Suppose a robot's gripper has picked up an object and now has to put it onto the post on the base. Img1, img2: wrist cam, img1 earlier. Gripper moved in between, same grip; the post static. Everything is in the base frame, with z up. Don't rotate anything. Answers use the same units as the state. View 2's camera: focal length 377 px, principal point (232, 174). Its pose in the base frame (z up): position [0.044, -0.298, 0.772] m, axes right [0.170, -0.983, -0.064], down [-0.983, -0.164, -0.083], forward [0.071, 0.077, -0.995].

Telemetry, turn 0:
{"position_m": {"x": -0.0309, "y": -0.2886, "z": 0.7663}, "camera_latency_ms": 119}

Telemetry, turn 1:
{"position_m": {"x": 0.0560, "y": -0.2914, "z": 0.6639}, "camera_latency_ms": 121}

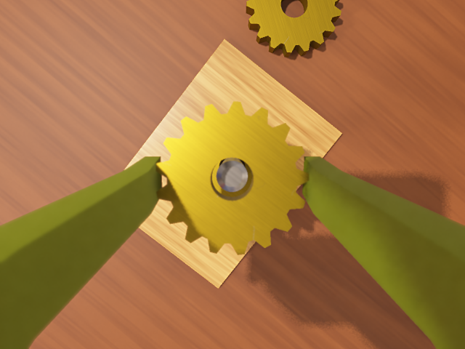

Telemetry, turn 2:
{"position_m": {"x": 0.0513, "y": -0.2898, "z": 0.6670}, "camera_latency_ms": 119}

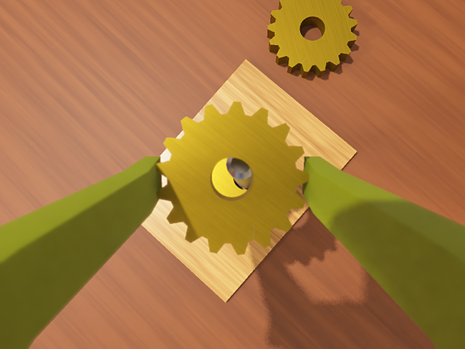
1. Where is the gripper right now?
{"x": 0.0513, "y": -0.2898, "z": 0.6670}

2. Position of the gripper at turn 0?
{"x": -0.0309, "y": -0.2886, "z": 0.7663}
